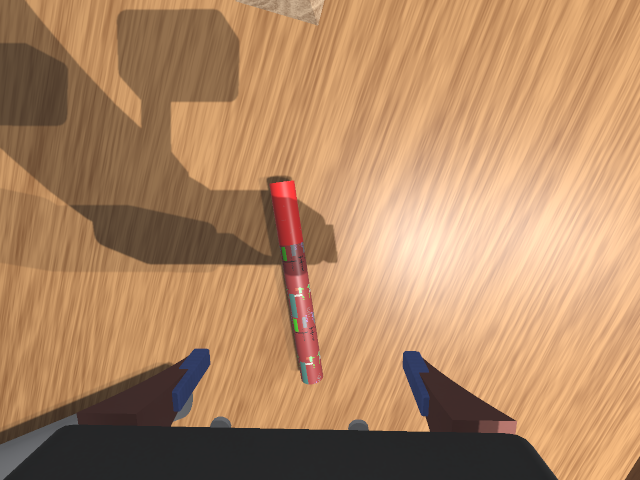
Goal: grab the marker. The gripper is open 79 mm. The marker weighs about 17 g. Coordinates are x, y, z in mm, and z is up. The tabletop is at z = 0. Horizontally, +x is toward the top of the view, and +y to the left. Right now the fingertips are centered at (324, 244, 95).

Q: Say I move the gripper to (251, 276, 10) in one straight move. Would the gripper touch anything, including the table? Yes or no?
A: No
